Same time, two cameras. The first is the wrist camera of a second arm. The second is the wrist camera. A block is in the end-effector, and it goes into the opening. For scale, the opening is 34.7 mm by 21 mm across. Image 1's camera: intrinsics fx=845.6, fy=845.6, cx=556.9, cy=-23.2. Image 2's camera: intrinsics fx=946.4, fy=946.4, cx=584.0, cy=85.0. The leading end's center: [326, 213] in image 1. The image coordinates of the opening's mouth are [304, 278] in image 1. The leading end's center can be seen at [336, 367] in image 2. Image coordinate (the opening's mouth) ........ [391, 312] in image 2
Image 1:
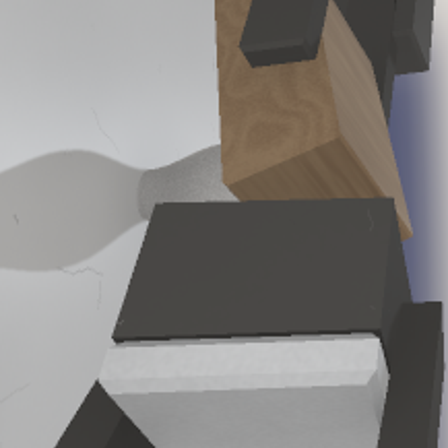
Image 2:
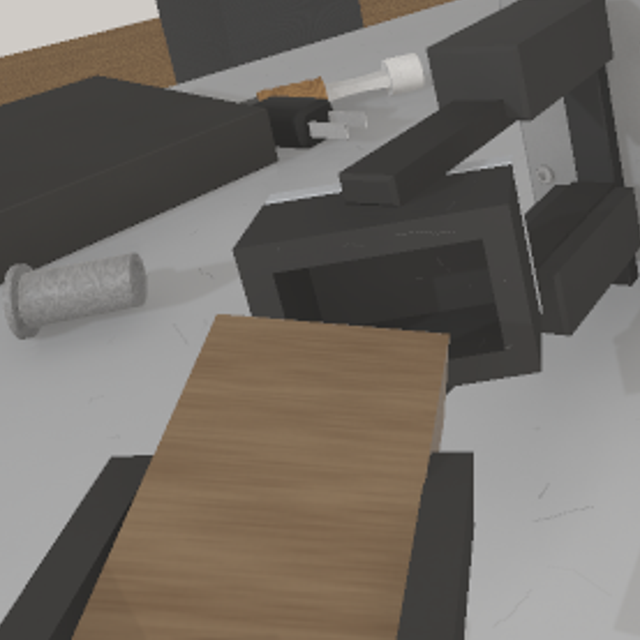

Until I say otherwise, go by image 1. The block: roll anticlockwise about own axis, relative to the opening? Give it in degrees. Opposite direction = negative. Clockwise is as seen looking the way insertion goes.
-15.5

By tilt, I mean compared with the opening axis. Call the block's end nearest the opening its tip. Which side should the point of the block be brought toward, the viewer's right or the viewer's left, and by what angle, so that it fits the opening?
The viewer's left, 14.1°

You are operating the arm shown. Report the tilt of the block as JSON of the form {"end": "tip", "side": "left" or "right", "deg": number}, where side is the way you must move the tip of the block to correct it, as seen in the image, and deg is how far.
{"end": "tip", "side": "left", "deg": 14.1}

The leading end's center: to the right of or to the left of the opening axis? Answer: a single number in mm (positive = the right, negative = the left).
1.7

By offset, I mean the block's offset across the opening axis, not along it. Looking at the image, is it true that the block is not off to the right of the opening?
No

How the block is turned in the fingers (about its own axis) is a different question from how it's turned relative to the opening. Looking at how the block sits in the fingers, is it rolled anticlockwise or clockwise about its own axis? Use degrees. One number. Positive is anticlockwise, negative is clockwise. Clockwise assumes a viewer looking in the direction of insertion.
-5.0

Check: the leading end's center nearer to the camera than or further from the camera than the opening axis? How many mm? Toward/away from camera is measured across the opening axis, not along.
Further, 5.9 mm

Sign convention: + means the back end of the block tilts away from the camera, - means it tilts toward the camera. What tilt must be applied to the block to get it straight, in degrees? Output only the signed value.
-9.2

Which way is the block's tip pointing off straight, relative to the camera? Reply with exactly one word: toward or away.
toward

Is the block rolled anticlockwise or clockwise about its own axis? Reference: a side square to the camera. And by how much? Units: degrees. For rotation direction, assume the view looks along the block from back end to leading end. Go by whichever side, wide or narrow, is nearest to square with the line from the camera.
Clockwise, 18.6°
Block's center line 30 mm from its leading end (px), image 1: [307, 91]
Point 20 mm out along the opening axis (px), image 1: [323, 167]
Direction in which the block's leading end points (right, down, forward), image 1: [0.32, 0.60, -0.73]
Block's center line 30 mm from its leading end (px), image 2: [281, 557]
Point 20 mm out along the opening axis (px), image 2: [370, 382]
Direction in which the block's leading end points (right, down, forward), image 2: [0.01, -0.54, 0.84]
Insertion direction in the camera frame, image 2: [-0.05, -0.28, 0.96]
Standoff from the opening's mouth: 14.7 mm
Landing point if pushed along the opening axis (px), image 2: [354, 316]
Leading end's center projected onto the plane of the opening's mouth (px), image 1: [312, 296]

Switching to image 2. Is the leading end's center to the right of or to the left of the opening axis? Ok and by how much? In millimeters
Left, 5.5 mm
